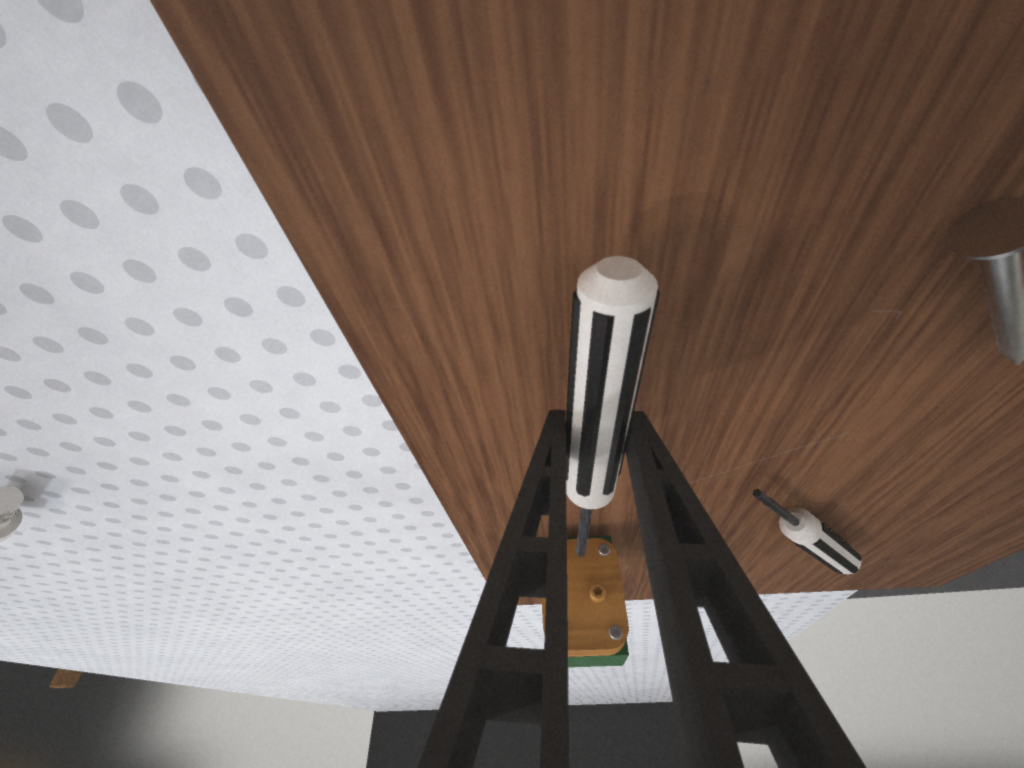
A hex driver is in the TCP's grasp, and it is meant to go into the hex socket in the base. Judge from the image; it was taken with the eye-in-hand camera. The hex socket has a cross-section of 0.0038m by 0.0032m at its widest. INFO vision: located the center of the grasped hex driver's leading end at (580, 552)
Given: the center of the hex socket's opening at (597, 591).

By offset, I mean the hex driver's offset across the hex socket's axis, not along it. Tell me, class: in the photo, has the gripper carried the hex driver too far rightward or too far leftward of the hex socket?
It has carried it too far leftward.
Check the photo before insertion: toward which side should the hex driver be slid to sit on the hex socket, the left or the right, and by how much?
The right, 7 mm
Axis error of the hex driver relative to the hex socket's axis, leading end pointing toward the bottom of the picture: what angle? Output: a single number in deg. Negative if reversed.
6
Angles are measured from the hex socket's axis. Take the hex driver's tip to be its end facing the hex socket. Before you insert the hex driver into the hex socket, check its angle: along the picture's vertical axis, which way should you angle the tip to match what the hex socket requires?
Up
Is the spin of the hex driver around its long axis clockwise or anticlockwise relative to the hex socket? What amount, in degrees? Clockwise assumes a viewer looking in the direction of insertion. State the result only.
5° clockwise
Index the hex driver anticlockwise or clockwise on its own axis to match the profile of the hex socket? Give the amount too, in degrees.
5° anticlockwise
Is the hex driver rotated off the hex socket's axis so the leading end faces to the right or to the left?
Left
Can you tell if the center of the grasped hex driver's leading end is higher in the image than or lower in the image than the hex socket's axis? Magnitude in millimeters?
3 mm higher
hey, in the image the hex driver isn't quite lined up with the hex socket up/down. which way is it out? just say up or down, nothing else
up
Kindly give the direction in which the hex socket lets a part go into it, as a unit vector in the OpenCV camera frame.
[0.11, 0.62, 0.78]
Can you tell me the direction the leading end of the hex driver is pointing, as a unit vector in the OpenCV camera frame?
[0.05, 0.70, 0.71]
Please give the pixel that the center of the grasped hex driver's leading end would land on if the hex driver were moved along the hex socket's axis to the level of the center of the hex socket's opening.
(580, 582)
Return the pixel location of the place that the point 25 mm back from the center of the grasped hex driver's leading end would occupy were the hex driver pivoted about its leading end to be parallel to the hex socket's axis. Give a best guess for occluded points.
(581, 524)
